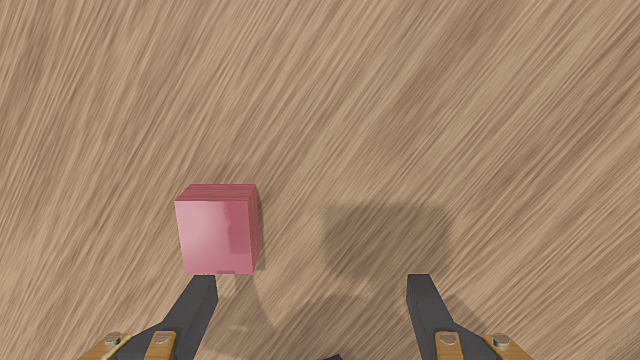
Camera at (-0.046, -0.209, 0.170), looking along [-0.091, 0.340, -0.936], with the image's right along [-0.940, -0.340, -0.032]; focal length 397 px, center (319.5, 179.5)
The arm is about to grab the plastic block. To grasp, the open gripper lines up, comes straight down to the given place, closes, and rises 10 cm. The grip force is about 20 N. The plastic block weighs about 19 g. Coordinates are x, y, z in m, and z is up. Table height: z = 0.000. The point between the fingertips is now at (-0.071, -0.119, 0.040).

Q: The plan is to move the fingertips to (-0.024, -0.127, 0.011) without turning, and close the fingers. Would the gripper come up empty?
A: No.
